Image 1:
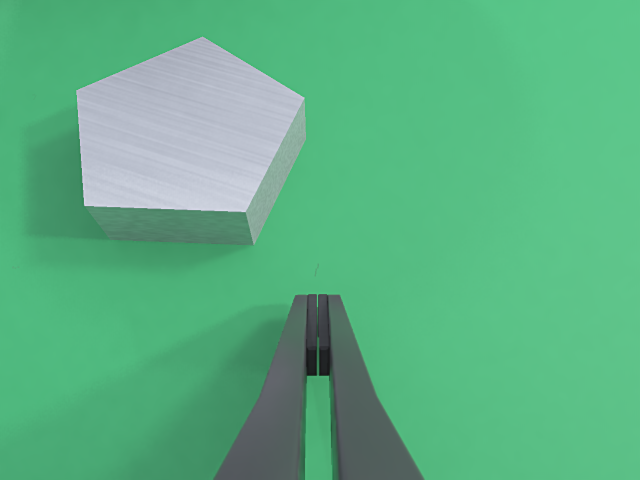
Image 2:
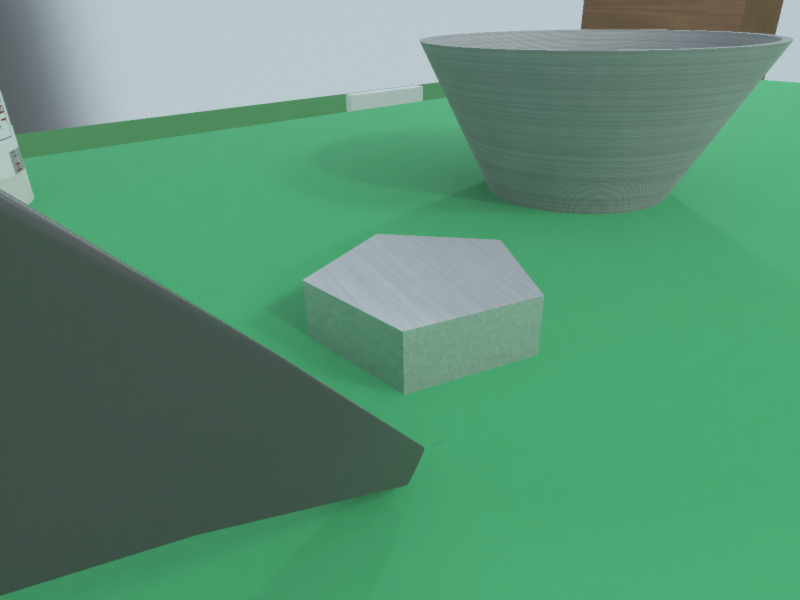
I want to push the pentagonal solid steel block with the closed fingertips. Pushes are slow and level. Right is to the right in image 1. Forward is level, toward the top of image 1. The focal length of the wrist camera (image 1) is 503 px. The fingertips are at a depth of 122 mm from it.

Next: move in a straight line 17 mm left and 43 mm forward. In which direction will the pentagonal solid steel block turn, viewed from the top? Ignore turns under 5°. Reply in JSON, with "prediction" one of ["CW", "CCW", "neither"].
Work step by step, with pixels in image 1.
The push goes from (317, 306) to (256, 163).
In image 1, it goes mostly up.
The center of mass is at (191, 143). Projected to the push's height, it's at (194, 152).
The push's line passes right of the center of mass.
Pushing up, right of the center of mass, turns it counterclockwise.
Answer: {"prediction": "CCW"}
